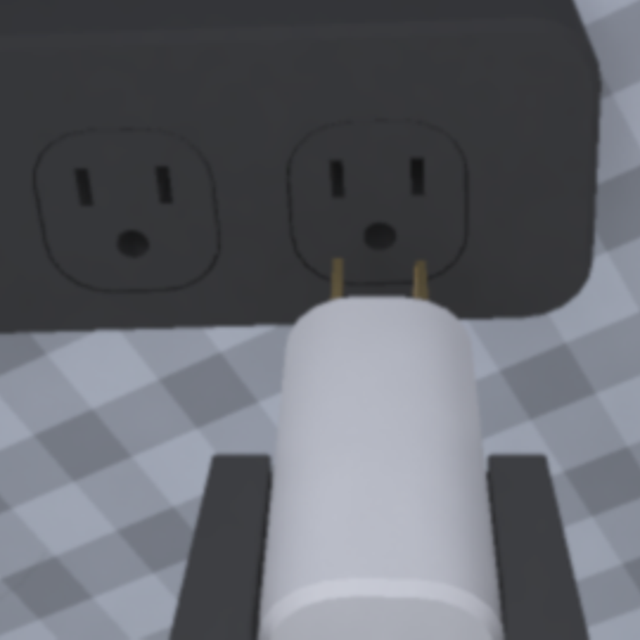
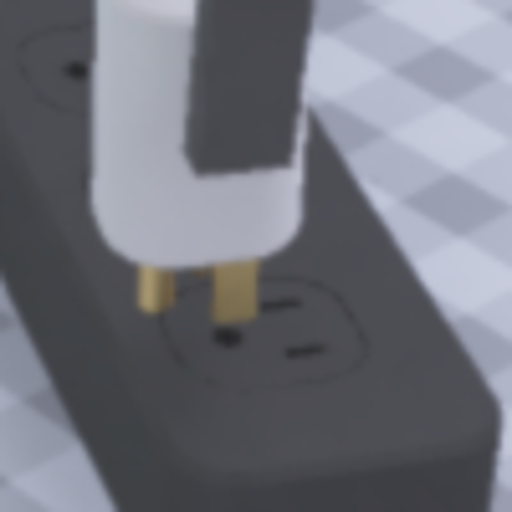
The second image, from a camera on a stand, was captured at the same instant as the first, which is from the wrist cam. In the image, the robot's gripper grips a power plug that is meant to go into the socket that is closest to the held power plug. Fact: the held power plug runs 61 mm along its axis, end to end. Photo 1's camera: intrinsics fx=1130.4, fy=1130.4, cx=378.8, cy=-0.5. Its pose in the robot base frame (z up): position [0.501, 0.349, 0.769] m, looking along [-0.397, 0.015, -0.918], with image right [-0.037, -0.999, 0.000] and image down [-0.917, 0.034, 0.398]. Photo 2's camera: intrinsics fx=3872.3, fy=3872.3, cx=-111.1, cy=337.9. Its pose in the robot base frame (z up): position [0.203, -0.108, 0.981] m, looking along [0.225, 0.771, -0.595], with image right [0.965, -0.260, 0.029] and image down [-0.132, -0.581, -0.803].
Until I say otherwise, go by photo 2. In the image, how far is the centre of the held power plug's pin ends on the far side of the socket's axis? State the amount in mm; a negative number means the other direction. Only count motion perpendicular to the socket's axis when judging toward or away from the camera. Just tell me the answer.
-4.2

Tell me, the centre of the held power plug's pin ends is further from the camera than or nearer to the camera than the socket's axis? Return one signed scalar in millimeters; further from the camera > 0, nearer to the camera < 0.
-4.2

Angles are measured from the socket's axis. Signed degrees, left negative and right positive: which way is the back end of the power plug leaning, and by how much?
-2°

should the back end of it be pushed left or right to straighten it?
right
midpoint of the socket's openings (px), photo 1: (378, 205)
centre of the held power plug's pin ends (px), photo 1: (377, 300)
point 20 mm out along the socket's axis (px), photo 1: (378, 284)
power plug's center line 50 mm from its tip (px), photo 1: (379, 588)
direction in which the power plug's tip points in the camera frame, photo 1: [0.00, -0.44, 0.90]
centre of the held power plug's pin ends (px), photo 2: (191, 300)
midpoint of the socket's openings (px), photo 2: (262, 332)
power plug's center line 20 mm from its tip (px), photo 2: (195, 196)
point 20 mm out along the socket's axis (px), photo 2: (273, 229)
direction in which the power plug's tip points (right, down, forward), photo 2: [0.01, 0.79, 0.61]
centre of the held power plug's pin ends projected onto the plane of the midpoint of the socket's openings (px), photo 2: (187, 340)
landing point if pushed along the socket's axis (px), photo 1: (377, 269)

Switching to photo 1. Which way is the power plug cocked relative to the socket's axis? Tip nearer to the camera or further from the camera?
nearer
